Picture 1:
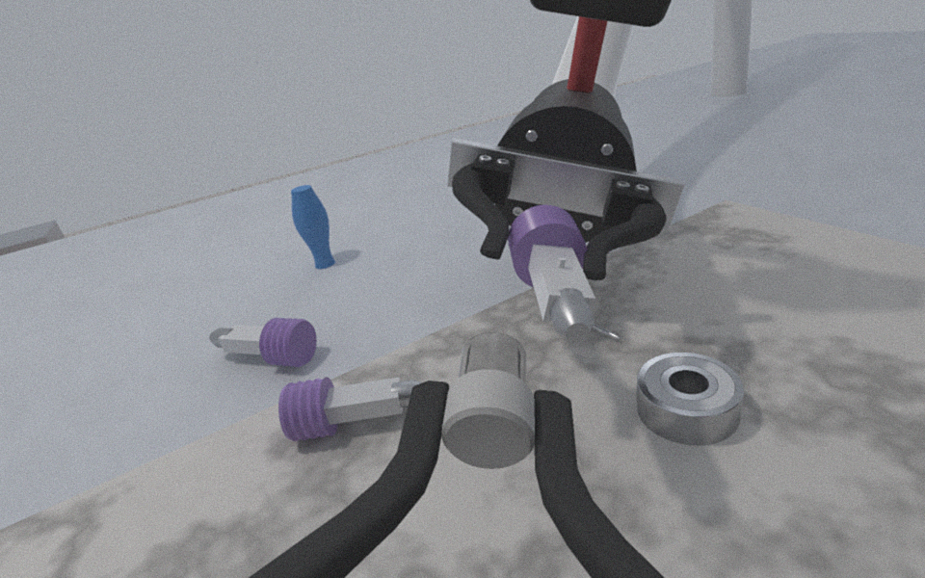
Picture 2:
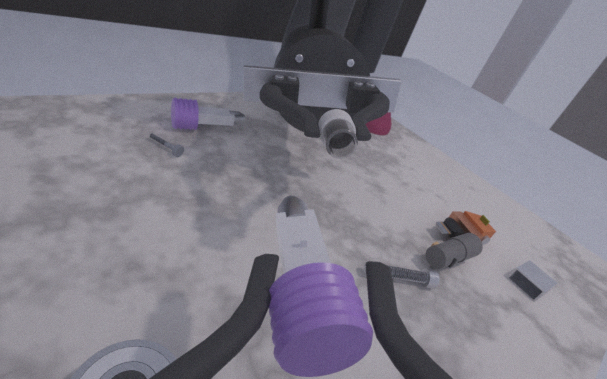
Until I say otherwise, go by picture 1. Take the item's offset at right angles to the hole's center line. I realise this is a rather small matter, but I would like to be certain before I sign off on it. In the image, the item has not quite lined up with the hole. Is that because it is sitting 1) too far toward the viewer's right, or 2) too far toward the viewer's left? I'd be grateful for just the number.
1
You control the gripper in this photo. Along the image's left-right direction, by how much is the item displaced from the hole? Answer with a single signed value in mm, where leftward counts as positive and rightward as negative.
-21 mm
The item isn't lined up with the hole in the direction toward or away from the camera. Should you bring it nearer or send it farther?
Nearer
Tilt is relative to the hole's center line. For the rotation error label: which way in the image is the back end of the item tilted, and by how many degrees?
Left, 8°
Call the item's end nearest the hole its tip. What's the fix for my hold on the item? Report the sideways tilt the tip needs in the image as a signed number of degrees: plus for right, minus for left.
-8°
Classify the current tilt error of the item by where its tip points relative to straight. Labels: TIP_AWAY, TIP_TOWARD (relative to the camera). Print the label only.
TIP_TOWARD
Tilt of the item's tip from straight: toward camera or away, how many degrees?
Toward, 3°
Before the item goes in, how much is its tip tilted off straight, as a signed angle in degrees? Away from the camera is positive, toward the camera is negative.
-3°
